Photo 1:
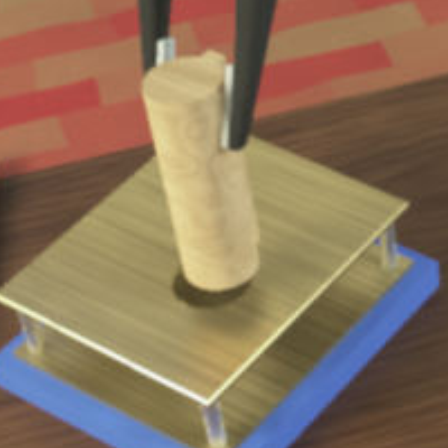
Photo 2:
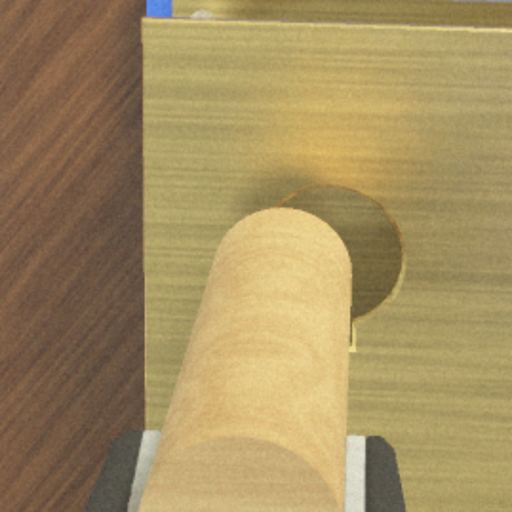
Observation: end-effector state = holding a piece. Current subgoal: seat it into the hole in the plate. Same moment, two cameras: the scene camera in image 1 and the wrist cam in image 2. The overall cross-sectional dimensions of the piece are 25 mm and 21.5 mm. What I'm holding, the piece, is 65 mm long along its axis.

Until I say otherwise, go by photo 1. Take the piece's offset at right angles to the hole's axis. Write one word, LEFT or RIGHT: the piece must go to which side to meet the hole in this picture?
LEFT
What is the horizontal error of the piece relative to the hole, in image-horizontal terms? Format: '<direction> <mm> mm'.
right 4 mm
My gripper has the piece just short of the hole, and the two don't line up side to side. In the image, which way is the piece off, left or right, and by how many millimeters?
Right, 4 mm
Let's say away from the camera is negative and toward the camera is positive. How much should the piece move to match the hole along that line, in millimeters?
-6 mm
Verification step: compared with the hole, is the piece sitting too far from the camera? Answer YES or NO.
NO
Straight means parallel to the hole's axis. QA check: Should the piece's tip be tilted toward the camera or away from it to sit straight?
The tip should be tilted 3° away from the camera.
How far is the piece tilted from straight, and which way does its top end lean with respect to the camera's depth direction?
3 degrees, top end away from the camera
